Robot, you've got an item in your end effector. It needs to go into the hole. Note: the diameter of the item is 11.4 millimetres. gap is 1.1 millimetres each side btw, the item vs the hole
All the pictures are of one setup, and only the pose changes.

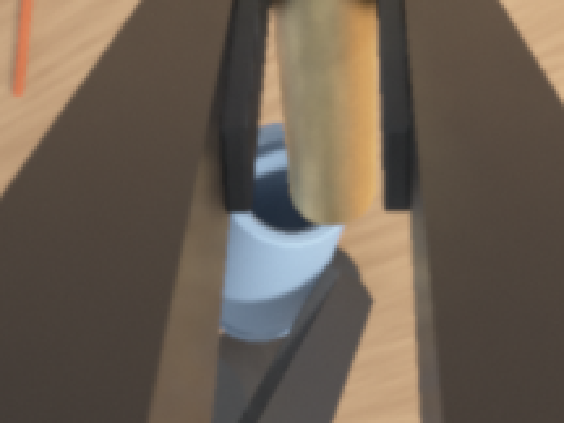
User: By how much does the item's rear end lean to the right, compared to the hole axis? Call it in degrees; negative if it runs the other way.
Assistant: -10
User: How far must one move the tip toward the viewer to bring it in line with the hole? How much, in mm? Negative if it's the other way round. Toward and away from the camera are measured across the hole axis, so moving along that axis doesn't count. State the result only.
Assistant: -2.6
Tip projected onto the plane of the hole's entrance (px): (322, 213)

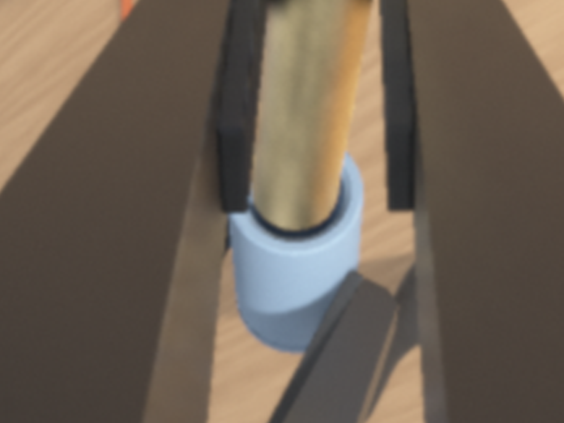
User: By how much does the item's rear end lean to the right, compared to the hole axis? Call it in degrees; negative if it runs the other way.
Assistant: 4
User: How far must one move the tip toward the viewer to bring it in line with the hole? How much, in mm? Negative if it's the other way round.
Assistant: -3.1
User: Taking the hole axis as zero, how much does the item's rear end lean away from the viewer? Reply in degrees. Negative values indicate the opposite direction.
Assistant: 0
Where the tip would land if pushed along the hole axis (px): (294, 210)

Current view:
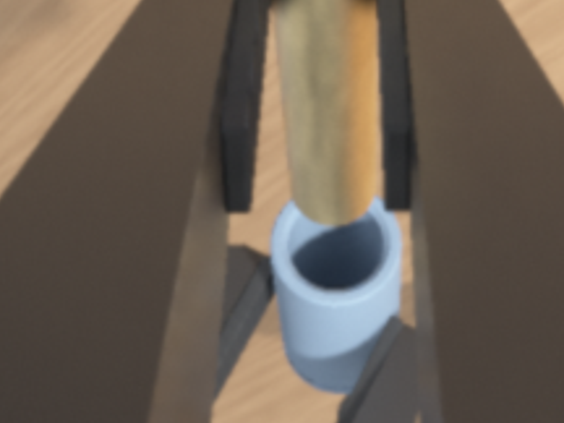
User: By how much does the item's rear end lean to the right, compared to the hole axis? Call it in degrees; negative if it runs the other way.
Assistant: 0
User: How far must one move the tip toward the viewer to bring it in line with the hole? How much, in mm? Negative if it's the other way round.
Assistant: 0.0
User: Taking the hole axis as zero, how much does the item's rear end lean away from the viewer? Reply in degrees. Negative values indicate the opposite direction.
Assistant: 0
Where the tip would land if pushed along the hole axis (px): (335, 241)

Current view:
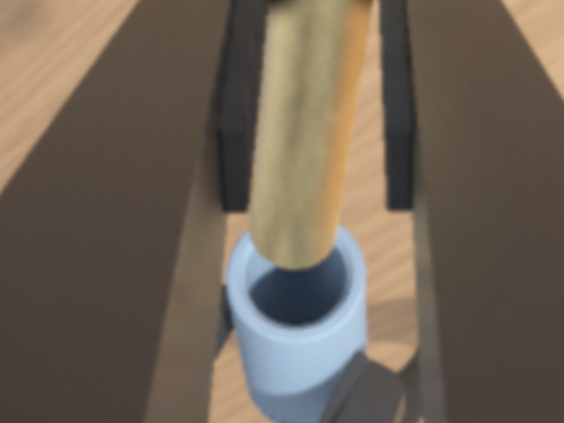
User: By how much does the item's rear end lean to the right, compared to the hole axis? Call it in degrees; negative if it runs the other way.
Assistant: 7
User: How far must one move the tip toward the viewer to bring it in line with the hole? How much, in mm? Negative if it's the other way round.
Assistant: 1.9
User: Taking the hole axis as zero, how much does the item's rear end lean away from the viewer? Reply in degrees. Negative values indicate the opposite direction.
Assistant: 7
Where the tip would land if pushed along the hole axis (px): (295, 259)

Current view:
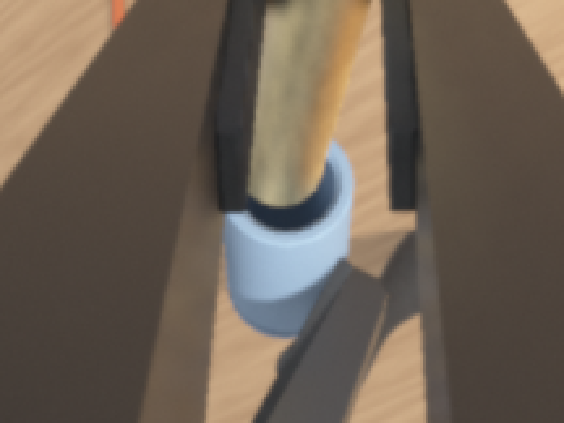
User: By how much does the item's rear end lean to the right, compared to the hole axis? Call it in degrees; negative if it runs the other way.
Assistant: 5
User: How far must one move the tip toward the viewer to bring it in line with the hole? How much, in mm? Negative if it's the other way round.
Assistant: -1.4
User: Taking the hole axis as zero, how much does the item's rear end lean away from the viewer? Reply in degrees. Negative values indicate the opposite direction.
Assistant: -2
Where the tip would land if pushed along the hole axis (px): (280, 190)

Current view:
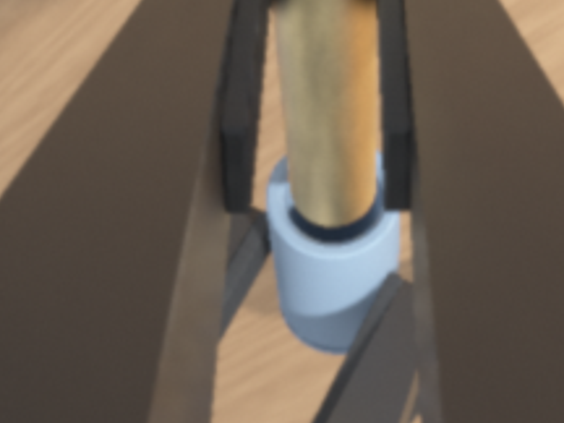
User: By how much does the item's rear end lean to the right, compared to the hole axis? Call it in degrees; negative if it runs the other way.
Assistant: 0
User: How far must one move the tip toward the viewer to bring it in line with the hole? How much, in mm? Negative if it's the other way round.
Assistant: -3.0
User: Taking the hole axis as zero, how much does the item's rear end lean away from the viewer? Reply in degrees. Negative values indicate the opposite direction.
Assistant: 0
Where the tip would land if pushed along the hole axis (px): (334, 214)

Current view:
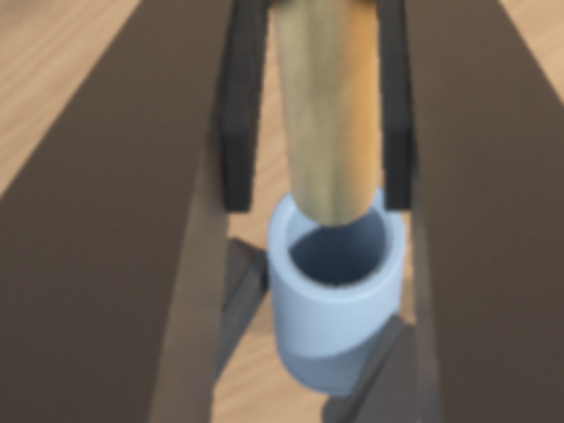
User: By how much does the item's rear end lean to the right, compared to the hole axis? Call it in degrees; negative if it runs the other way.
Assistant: -1
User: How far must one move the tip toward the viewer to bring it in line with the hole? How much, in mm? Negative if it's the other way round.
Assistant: 3.8
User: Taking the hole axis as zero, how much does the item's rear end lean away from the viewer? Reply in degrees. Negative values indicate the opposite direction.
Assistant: 0
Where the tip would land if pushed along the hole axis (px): (332, 208)

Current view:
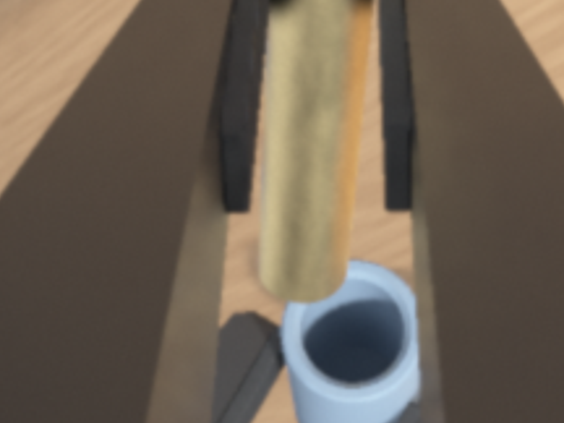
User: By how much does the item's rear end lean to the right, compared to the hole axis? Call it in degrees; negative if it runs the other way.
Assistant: 6
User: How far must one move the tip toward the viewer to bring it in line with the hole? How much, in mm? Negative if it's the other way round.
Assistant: 5.0
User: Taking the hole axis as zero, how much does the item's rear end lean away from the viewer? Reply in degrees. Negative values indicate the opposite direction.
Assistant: 19
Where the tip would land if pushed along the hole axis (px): (306, 294)
